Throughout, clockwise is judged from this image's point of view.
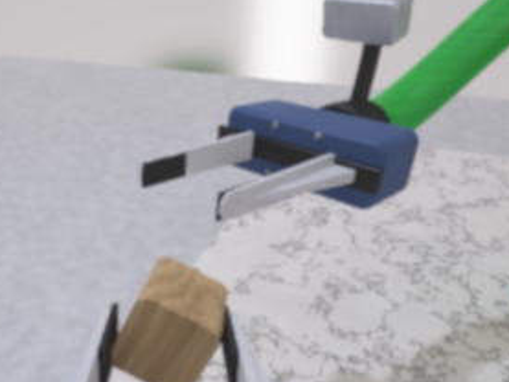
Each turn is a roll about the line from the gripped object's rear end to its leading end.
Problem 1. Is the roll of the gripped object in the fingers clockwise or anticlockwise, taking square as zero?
clockwise
